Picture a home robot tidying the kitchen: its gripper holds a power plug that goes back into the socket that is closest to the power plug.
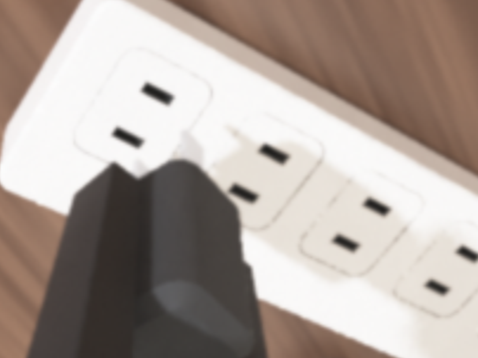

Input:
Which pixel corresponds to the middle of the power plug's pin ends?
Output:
(168, 152)
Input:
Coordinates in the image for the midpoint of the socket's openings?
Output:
(142, 116)
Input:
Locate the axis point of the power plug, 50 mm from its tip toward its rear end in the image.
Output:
(164, 352)
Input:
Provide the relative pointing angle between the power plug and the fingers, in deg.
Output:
0°
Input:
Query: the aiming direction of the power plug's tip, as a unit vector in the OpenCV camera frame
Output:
[0.02, -0.53, 0.85]
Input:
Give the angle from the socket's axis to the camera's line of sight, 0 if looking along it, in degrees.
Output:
29°
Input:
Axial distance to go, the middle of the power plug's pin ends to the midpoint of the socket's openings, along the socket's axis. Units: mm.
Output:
11 mm
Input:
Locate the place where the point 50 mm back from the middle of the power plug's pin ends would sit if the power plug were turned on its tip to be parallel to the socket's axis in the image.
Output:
(208, 326)
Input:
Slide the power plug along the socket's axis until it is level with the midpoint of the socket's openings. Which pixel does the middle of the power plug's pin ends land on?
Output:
(162, 127)
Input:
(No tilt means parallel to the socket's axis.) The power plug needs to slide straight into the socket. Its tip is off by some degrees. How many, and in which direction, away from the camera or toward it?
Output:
5 degrees, toward the camera.
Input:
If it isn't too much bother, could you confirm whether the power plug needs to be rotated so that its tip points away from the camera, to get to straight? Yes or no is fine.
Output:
Yes
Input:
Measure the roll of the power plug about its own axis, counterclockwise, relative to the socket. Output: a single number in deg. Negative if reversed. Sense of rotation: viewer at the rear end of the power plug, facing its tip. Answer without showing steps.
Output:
-19
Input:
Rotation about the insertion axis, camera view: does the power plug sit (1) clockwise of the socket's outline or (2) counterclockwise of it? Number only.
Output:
1
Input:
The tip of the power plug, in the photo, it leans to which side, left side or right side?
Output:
right
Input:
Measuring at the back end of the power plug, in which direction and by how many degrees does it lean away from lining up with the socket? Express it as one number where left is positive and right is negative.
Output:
+9°
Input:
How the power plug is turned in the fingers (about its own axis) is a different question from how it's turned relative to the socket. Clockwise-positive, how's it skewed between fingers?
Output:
+7°
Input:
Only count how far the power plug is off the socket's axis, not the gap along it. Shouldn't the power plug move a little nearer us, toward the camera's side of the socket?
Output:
Yes
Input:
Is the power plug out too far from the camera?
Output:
Yes
